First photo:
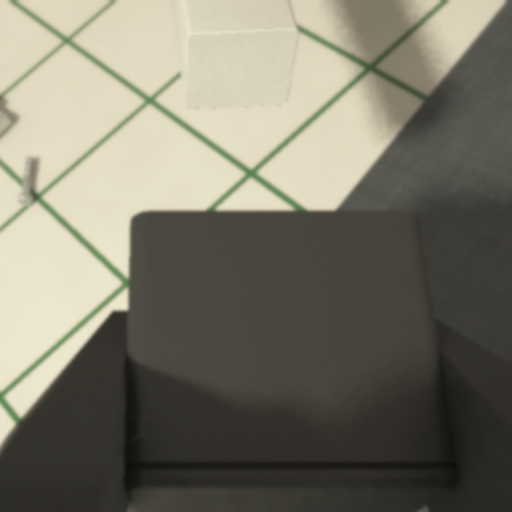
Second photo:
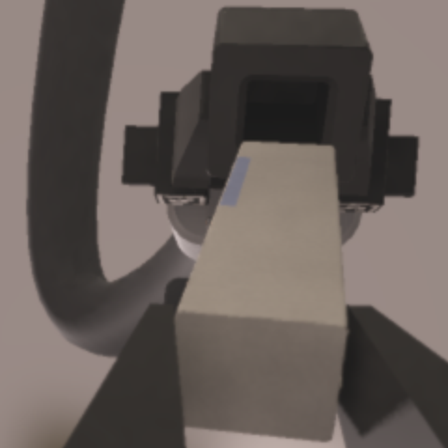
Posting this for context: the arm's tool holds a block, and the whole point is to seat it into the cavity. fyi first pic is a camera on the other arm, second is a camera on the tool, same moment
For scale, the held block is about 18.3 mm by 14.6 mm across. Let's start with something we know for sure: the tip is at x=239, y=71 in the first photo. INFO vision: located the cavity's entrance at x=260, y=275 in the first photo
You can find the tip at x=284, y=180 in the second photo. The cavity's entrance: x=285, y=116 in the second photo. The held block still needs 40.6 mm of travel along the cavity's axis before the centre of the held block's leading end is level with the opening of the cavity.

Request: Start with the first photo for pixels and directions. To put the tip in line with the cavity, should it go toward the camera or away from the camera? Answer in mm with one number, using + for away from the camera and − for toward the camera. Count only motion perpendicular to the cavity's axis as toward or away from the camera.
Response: -1.3
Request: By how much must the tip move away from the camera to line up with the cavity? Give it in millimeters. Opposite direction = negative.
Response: -1.3
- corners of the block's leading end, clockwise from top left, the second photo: x=241, y=141, x=335, y=145, x=326, y=218, x=236, y=212
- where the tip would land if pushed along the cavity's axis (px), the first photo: x=249, y=280
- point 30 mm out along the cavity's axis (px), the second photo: x=289, y=166
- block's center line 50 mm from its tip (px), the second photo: x=272, y=260
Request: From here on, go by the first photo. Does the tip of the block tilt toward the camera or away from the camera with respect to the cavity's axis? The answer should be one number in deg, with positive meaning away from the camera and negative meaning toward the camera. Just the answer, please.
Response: -9.1
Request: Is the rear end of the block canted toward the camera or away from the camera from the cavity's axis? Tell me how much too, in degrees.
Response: away, 9.1 deg
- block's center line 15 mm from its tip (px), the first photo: x=229, y=20
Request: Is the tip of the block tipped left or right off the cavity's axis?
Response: right
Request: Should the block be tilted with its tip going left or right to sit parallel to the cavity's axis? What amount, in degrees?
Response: left, 5.8 deg
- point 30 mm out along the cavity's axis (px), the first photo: x=251, y=114
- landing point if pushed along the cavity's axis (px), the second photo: x=280, y=110
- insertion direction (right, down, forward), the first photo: [0.00, 0.93, -0.37]
